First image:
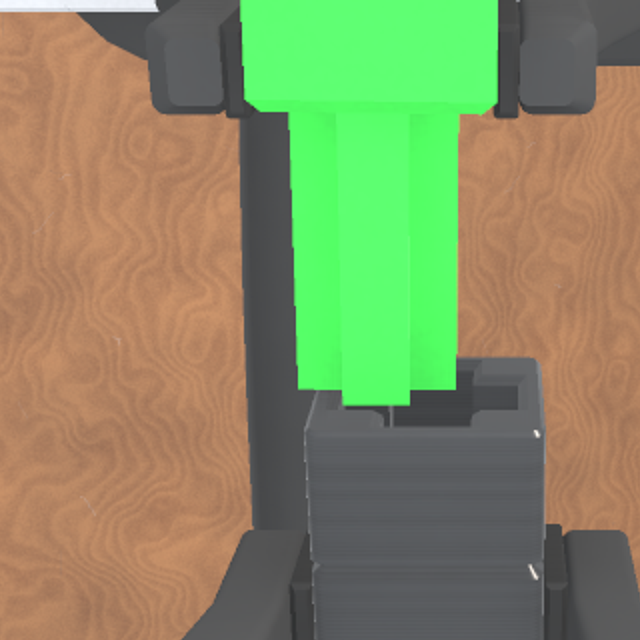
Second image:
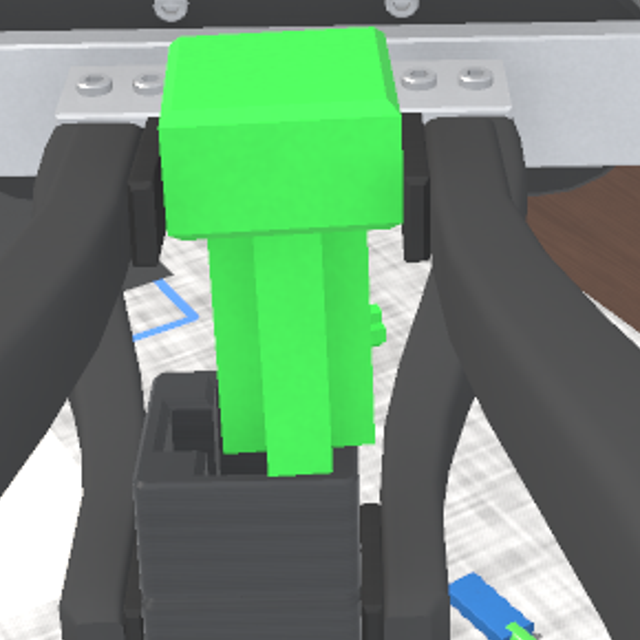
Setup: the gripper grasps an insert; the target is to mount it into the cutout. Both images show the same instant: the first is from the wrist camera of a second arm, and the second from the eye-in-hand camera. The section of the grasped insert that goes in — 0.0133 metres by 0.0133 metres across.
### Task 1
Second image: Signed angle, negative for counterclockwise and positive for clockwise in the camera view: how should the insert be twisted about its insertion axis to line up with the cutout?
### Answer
3°
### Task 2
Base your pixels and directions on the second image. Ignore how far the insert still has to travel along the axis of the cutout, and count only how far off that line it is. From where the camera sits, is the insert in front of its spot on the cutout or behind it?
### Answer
in front
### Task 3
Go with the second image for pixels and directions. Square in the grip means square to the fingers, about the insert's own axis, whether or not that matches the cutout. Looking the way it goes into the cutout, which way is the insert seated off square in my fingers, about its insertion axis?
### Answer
Counterclockwise
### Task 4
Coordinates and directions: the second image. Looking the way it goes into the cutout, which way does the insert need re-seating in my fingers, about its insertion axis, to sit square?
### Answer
Clockwise
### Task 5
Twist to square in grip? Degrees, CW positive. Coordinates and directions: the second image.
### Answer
+3°
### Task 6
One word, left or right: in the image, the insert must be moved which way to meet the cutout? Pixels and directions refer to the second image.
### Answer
left
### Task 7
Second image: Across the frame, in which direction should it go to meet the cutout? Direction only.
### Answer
left
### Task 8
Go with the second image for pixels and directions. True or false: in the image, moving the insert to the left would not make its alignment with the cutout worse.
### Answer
True
